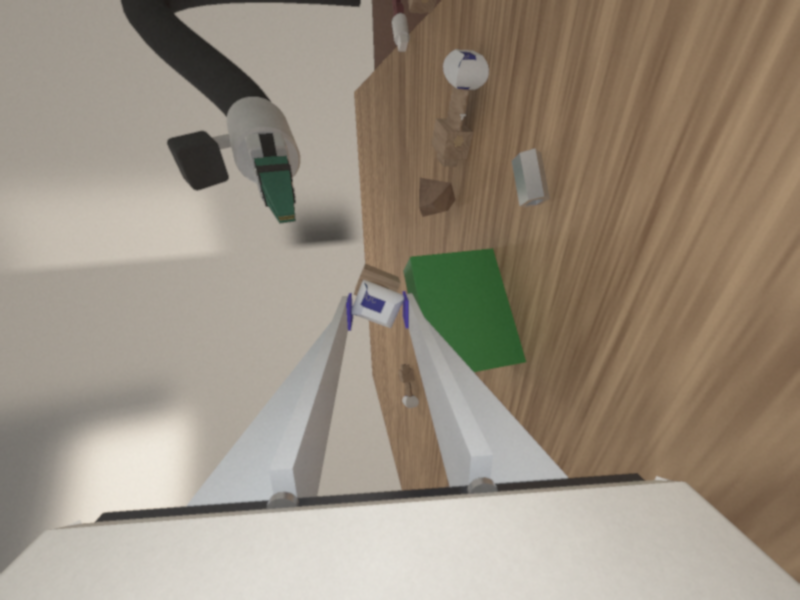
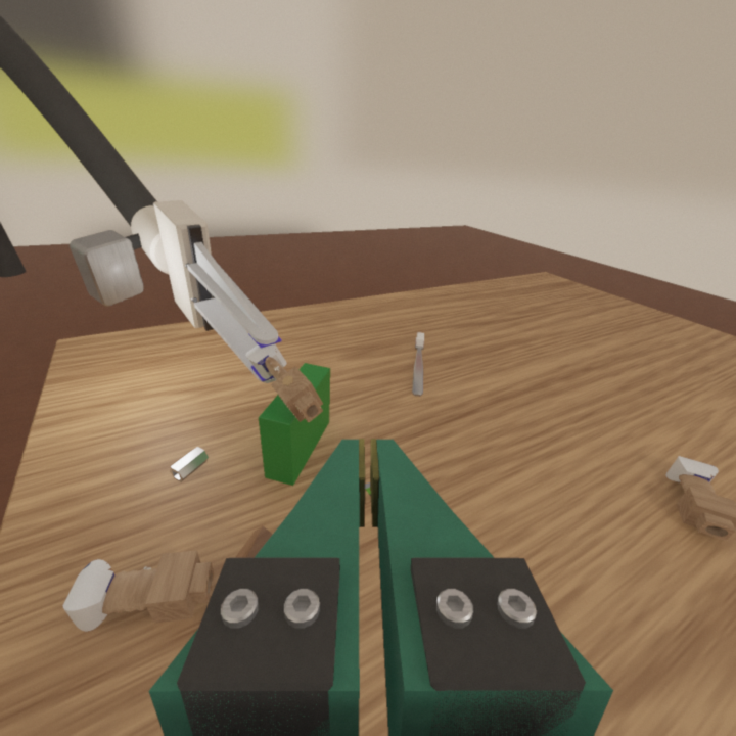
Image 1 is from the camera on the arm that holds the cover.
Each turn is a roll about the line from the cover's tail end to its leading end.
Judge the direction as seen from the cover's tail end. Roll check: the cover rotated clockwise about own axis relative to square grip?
Yes
